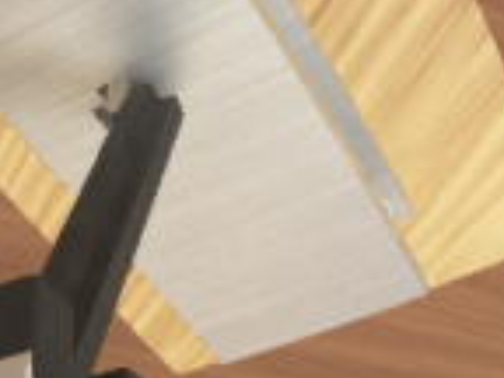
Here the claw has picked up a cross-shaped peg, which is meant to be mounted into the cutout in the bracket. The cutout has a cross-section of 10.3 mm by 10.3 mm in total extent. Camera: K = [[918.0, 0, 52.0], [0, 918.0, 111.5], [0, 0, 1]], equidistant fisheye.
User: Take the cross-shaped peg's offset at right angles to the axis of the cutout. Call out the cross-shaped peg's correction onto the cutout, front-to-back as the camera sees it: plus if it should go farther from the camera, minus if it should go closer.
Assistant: +2.3 mm
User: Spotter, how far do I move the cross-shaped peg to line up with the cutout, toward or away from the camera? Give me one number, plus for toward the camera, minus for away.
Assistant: -2.3 mm
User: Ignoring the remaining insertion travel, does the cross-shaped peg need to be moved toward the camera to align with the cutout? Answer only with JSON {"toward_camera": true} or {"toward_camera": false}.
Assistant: {"toward_camera": false}
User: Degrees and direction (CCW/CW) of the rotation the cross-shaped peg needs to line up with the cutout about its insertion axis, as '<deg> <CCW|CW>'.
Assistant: 8 CCW
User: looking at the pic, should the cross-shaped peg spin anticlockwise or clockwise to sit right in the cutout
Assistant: anticlockwise
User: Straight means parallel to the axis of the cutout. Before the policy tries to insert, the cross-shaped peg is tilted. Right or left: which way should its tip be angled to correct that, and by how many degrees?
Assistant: Left, 9 degrees
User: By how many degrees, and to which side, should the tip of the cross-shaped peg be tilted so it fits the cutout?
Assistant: 9° to the left
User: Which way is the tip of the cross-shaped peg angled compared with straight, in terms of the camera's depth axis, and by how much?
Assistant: Away from the camera, 7°
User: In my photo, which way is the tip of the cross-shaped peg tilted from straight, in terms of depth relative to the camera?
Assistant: Away from the camera
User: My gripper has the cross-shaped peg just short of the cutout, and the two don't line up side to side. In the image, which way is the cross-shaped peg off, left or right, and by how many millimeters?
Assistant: Right, 3.5 mm
